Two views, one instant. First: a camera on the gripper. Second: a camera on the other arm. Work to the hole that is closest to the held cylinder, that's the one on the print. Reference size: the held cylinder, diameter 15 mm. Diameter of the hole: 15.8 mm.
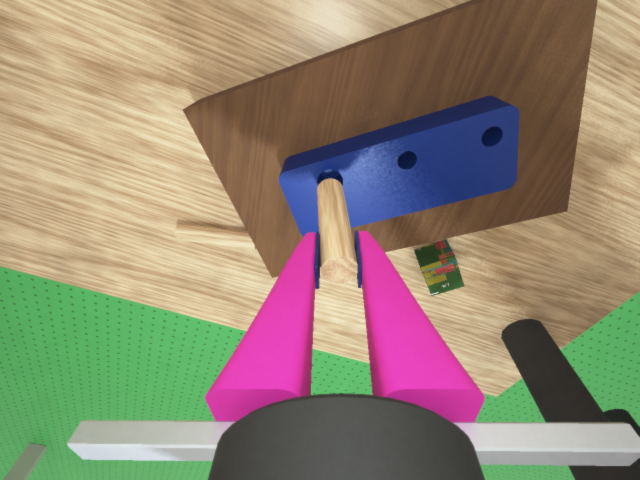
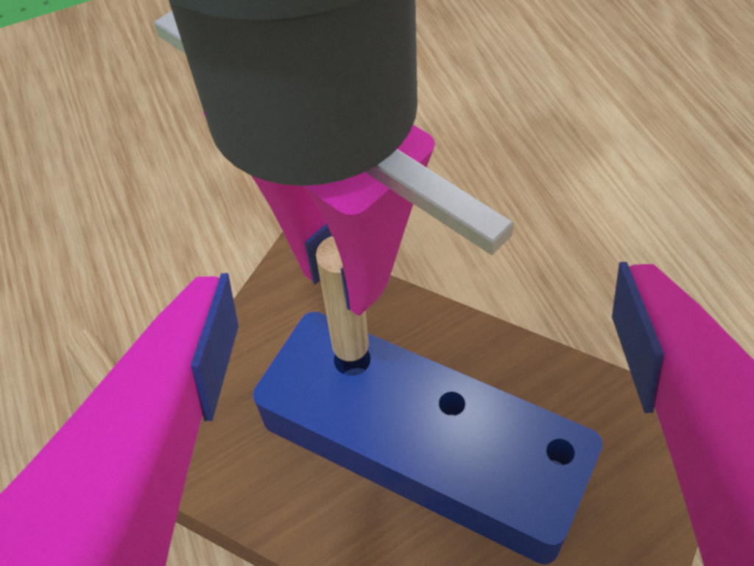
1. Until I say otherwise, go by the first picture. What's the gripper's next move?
Swing the held cylinder's tail end 3.4° left, pivoting on its tip. Then guide it straight in.
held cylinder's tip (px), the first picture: [330, 190]
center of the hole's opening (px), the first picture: [330, 182]
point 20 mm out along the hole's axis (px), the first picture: [330, 197]
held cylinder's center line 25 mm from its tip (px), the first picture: [332, 213]
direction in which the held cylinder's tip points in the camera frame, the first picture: [-0.03, -0.59, 0.81]
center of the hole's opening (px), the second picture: [352, 359]
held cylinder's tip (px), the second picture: [350, 344]
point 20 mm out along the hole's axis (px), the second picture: [348, 335]
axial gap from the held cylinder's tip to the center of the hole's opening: 12.2 mm
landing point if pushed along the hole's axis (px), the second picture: [352, 358]
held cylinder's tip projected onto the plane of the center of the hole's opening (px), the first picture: [330, 181]

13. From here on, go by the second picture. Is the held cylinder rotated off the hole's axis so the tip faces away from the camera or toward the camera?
away

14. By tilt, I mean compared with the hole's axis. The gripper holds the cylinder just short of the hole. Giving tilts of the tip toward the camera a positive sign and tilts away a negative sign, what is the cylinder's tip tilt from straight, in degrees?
-3.6°
